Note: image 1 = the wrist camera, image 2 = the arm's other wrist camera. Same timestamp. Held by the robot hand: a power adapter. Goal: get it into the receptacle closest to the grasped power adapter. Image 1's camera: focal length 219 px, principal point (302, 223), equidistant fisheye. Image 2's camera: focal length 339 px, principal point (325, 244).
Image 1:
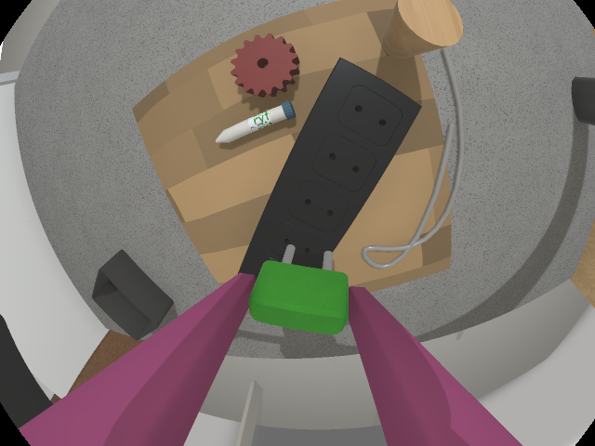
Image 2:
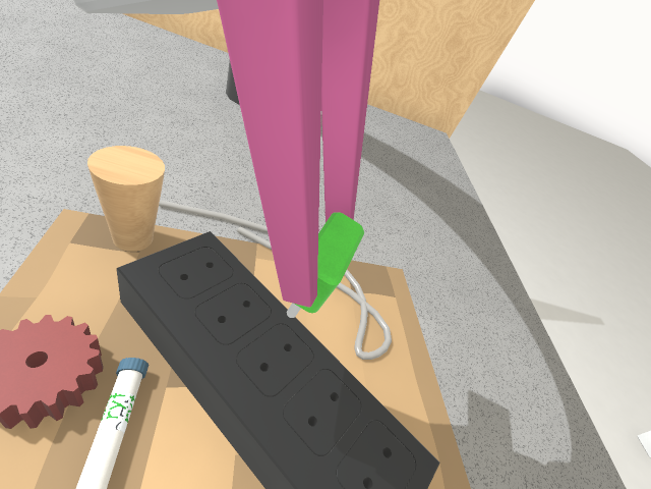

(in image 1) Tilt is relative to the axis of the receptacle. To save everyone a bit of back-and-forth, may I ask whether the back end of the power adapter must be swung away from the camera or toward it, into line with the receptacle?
Toward

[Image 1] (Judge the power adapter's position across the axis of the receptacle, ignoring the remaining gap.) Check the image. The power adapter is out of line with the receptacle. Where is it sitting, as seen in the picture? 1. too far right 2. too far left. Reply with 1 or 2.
2

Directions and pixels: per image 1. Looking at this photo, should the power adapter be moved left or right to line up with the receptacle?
It should be moved right.

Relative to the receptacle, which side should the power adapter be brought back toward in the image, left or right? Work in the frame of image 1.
Right

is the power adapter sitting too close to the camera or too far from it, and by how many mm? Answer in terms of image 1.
too close to the camera, 1.6 mm

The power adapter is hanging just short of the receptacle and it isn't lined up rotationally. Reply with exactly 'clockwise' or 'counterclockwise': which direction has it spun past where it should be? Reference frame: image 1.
counterclockwise

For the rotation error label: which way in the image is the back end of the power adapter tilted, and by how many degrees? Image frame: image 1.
Left, 3°

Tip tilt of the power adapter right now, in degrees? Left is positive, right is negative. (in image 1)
-3°

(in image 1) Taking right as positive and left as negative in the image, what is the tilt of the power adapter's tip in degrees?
3°
